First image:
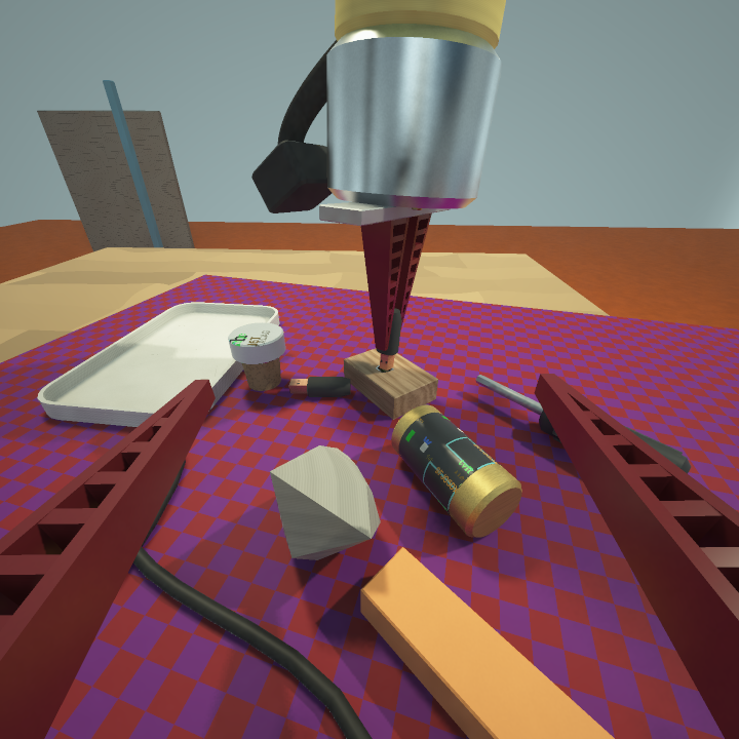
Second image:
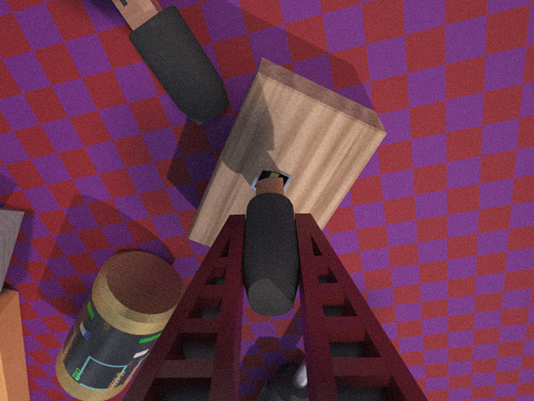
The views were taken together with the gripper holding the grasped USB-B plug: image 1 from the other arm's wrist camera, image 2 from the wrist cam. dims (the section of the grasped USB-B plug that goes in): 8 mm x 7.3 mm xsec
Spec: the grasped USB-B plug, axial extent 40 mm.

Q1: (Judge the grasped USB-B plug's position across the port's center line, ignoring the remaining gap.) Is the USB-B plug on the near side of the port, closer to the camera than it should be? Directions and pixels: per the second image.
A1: No

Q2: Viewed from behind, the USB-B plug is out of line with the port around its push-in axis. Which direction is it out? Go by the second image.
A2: Counterclockwise

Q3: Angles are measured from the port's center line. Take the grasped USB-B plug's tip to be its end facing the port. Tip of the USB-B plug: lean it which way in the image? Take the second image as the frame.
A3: Right

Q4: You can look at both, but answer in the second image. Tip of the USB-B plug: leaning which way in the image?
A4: Left

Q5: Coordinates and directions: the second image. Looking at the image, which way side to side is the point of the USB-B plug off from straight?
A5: Left
